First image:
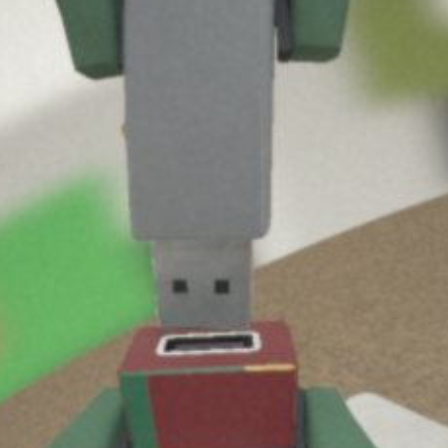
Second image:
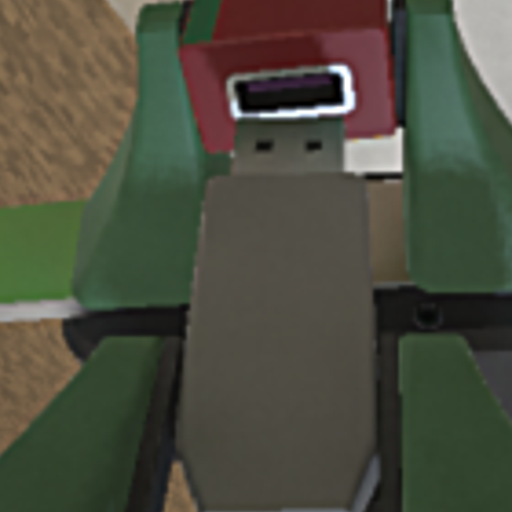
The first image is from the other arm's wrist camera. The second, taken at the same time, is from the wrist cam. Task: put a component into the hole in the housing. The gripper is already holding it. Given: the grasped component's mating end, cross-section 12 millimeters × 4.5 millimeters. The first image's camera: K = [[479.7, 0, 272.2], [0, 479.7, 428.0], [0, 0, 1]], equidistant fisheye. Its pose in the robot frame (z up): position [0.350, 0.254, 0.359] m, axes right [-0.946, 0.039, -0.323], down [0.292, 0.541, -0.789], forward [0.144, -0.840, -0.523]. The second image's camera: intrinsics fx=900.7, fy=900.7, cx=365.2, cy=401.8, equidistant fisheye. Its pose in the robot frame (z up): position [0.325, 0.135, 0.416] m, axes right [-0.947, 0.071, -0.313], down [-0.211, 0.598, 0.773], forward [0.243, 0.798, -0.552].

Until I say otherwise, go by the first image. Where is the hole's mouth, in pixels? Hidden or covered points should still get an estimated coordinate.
(208, 343)

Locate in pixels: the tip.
(205, 322)

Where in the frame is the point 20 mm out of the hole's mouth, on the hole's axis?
(200, 199)

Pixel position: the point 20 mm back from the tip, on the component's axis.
(201, 169)

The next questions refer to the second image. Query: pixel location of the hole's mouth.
(289, 93)

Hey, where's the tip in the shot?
(291, 130)

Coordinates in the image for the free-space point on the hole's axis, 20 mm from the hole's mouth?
(278, 209)

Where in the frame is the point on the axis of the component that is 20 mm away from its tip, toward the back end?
(285, 254)

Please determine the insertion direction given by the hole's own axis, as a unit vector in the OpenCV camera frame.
[-0.01, -0.81, 0.58]

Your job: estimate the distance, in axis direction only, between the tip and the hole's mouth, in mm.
4.0 mm

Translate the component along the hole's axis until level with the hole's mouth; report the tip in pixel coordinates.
(293, 110)

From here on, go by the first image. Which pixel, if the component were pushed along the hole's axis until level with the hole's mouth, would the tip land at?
(207, 350)

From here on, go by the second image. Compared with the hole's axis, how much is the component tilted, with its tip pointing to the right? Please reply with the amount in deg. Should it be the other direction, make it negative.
-1.4

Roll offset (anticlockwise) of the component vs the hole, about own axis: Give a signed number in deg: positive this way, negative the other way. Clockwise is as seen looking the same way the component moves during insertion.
-6.4

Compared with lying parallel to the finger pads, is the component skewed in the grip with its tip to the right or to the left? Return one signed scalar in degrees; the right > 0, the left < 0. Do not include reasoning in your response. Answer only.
-2.1

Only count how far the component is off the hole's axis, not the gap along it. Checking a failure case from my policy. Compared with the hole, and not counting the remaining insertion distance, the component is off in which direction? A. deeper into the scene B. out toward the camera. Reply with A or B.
A

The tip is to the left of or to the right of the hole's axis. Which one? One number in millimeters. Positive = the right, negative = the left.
0.6
